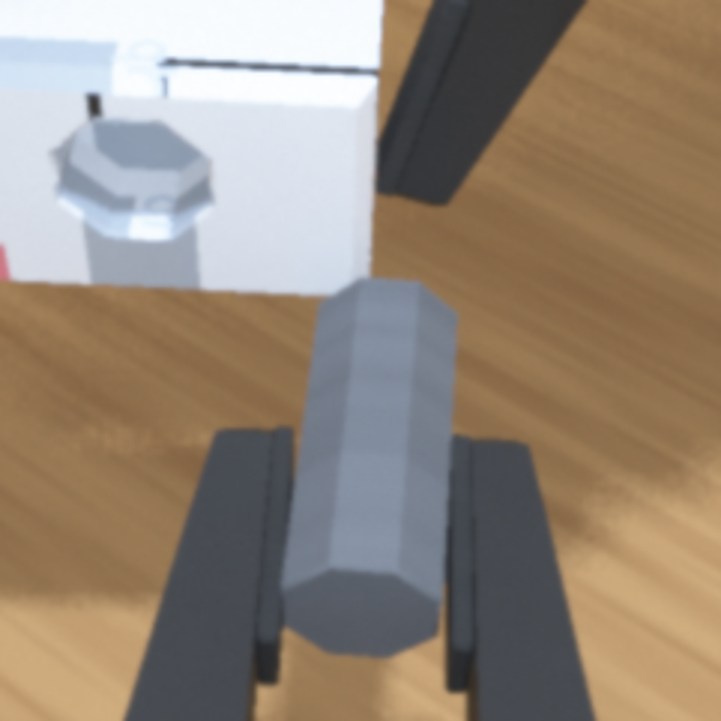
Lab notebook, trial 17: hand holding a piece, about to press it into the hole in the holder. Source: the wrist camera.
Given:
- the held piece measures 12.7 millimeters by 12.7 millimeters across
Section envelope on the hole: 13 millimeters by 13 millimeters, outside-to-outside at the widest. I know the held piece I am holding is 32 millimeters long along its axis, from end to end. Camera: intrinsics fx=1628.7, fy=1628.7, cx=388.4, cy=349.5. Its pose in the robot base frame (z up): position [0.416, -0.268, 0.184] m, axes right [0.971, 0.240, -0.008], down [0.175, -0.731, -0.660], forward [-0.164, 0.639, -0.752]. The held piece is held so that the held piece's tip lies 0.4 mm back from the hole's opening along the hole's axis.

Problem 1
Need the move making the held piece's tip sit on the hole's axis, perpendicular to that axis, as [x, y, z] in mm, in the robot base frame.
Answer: [-21.1, -4.5, 17.3]
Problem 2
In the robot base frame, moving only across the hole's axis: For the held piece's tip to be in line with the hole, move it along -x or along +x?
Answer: -x
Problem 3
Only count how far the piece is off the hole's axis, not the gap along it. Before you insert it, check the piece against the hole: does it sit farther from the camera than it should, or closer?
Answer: Farther
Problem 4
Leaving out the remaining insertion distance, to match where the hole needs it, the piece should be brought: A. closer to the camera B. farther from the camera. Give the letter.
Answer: A
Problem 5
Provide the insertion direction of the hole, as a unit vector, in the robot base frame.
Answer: [-0.21, 0.98, 0.00]
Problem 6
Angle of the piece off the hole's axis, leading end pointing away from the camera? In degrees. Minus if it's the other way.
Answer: 1
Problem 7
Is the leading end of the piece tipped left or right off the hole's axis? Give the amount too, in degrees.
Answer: 2° right
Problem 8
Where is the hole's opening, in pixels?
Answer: [133, 180]
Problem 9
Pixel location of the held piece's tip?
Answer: [387, 325]
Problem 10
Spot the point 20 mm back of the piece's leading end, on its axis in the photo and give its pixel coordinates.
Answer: [371, 496]
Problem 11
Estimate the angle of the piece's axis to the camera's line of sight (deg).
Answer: 46
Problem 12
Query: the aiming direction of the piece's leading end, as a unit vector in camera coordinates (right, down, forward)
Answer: [0.07, -0.73, 0.68]
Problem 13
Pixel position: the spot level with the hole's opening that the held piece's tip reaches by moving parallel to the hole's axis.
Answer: [387, 322]
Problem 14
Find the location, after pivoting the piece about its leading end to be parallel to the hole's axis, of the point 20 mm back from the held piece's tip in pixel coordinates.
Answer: [379, 500]
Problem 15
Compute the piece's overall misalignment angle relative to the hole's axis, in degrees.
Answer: 2
